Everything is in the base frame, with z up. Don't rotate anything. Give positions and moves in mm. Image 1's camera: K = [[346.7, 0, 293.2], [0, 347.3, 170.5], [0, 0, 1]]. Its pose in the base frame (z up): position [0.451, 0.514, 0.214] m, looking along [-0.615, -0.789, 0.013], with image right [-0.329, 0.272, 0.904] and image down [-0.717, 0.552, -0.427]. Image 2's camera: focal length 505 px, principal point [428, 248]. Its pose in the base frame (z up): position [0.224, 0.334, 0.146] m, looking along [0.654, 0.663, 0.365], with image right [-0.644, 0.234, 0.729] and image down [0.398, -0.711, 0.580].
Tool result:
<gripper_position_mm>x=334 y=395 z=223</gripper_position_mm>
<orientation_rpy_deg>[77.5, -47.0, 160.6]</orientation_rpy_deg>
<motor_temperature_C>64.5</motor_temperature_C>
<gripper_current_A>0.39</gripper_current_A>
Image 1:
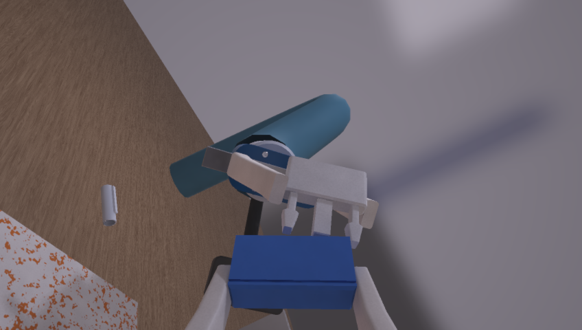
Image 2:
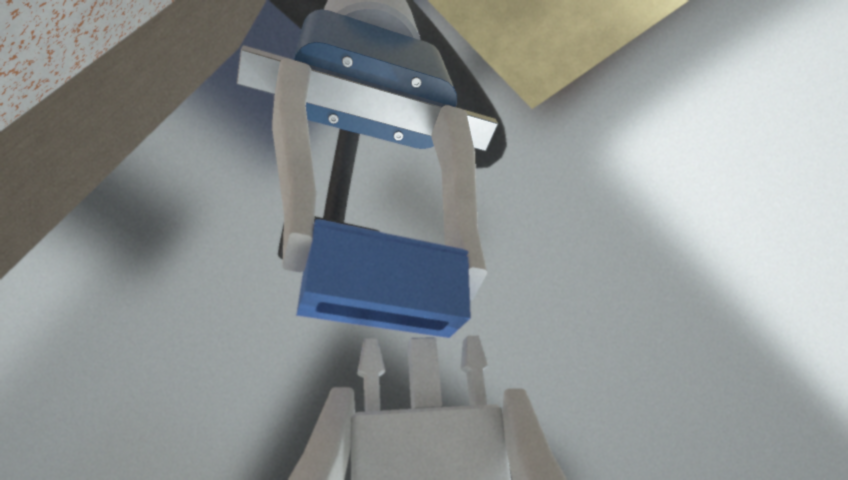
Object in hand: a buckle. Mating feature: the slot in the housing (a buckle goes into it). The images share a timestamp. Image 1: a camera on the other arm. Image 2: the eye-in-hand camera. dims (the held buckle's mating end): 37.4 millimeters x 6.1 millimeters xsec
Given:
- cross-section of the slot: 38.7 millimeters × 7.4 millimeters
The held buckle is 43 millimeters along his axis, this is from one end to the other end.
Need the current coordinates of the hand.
x=334 y=395 z=223

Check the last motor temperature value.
64.5 C

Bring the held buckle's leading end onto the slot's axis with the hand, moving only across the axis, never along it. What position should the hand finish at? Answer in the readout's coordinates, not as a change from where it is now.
x=337 y=392 z=212
